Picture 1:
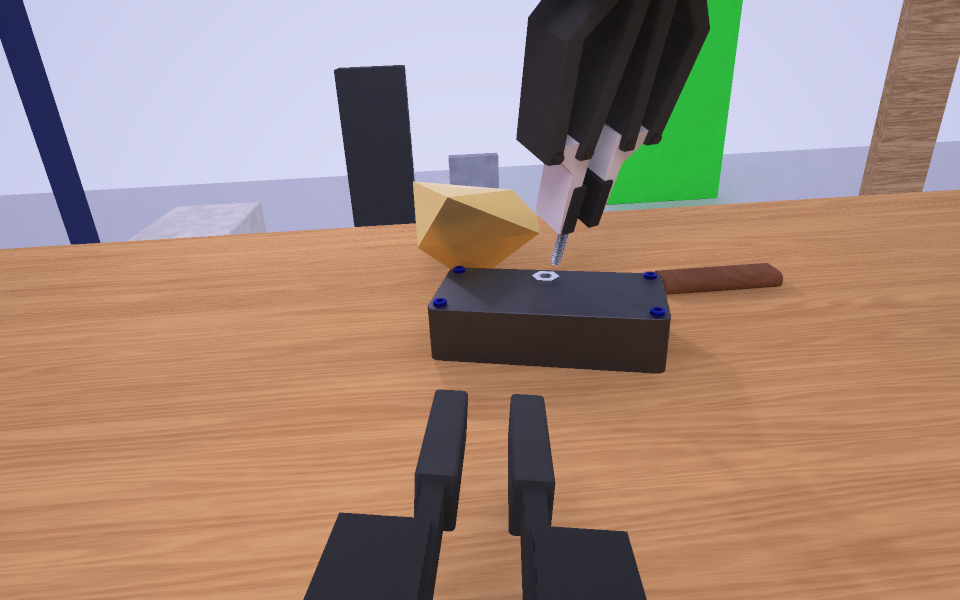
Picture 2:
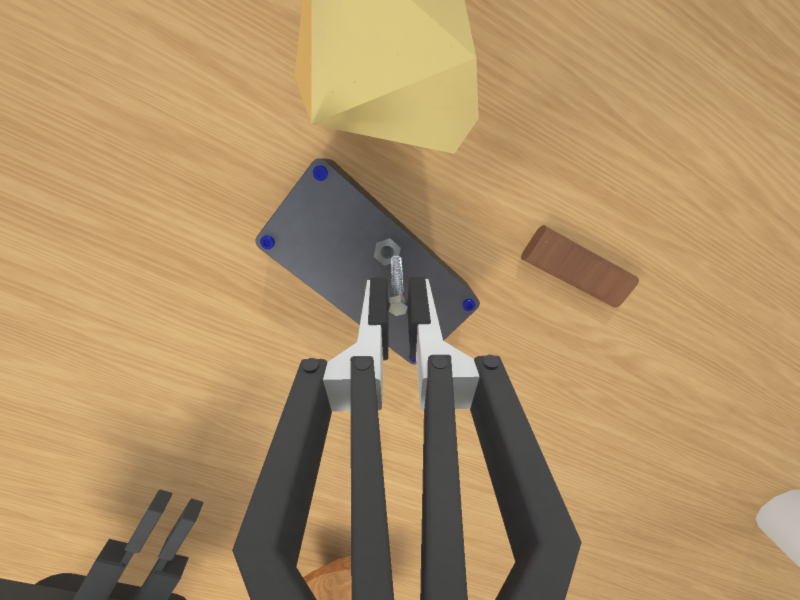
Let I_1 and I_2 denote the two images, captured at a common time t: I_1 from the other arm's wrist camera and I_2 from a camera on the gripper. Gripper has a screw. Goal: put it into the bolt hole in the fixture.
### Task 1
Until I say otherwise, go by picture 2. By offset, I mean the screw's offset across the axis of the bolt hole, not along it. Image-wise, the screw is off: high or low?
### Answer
Low
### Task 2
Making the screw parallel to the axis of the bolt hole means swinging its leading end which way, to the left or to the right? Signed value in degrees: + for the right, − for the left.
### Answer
-1
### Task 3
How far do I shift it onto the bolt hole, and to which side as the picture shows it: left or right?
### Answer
4 mm to the left
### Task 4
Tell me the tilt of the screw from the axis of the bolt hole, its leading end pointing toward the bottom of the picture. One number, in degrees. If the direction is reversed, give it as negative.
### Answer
-21
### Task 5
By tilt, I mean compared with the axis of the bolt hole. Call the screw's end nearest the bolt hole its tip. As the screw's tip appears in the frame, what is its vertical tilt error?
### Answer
Tip tilted up
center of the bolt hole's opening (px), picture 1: [545, 275]
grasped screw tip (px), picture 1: [554, 262]
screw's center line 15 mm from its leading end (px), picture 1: [562, 238]
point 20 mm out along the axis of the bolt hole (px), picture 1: [545, 236]
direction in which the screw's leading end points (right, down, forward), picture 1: [-0.14, 0.72, 0.67]
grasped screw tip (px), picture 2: [396, 259]
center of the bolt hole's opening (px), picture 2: [387, 252]
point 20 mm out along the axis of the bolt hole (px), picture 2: [387, 264]
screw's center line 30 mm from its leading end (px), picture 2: [398, 304]
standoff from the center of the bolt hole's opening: 0.006 m
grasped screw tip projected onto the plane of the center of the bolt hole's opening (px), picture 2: [396, 256]
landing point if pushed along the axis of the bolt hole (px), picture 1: [554, 274]
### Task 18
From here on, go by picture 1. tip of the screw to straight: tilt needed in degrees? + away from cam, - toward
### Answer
-17°
